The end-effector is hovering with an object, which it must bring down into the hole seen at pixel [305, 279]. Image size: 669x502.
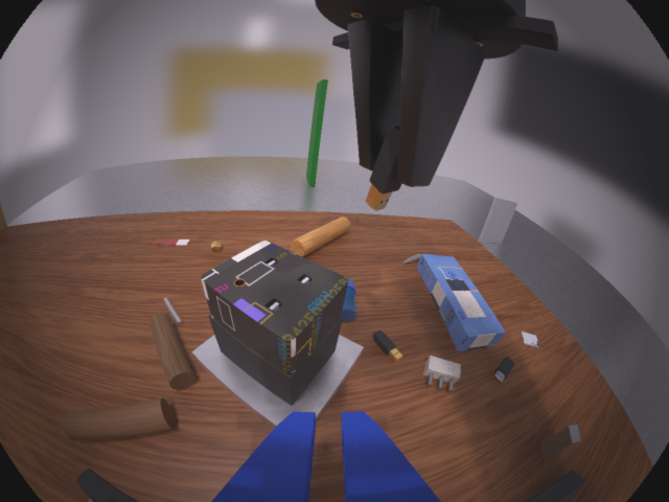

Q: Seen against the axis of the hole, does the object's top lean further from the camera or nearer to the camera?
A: nearer
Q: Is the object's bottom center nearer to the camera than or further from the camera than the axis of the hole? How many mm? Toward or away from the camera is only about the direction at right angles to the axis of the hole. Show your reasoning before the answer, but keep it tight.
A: Bottom at (375, 204), hole at (305, 279)
Gap along the axis ≈ 63.1 mm
Pushed straight in, it lands at (353, 302)
Its miss has a component of 15.7 px nearer to the camera
Scale that way ≈ 1.03 px/mm
Offset = 15.7 / 1.03 = 15.2 mm
Answer: 15.2 mm nearer
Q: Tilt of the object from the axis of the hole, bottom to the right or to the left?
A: left
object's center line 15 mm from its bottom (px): (386, 180)
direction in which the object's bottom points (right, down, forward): [-0.20, 0.59, 0.78]
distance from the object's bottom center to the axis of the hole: 35.7 mm
